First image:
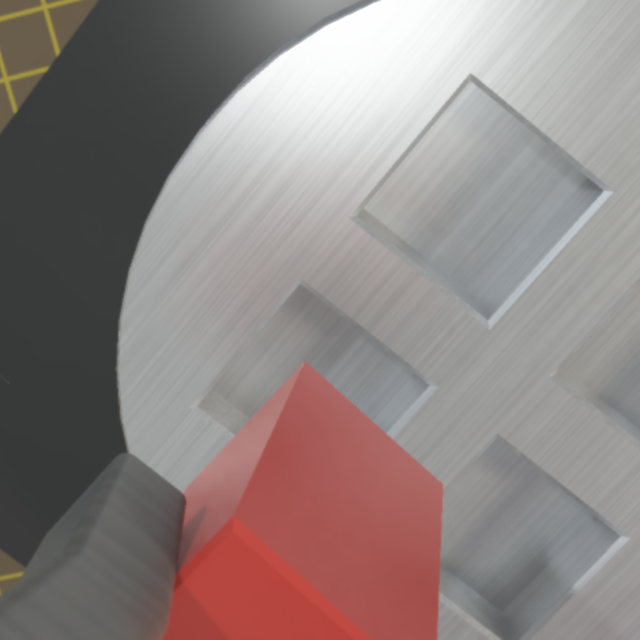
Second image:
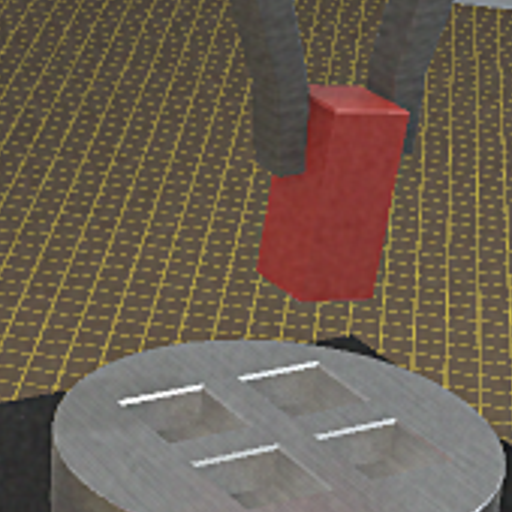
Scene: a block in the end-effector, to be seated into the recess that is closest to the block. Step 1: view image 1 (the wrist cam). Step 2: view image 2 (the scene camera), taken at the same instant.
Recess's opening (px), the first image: [312, 397]
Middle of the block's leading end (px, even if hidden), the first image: [313, 483]
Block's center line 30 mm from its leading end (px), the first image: [275, 601]
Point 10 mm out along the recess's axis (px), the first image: [311, 424]
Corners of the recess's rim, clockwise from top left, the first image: [300, 284], [430, 387], [324, 505], [196, 408]
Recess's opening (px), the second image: [304, 388]
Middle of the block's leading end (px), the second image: [313, 287]
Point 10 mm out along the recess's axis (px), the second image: [308, 352]
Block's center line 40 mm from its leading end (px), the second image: [343, 124]
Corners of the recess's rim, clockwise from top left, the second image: [242, 377], [317, 363], [367, 399], [291, 415]
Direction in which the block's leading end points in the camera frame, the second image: [-0.16, 0.87, 0.46]
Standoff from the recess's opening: 27.2 mm
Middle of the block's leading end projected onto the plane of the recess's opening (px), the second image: [302, 389]
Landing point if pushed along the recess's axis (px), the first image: [316, 401]
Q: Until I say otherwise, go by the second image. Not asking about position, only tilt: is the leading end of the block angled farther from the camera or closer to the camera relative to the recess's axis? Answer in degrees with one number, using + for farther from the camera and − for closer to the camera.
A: -5
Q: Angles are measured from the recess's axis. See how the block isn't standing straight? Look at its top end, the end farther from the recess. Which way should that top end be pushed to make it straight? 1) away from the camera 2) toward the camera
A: 2
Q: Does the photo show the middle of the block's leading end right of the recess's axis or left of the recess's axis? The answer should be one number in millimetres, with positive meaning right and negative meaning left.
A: -0.6
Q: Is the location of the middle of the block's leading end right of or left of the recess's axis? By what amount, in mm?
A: Left, 0.6 mm
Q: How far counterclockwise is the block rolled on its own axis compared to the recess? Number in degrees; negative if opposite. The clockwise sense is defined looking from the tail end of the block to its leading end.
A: -2
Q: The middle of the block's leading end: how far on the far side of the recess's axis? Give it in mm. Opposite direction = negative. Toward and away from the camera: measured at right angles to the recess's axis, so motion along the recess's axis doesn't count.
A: -0.4
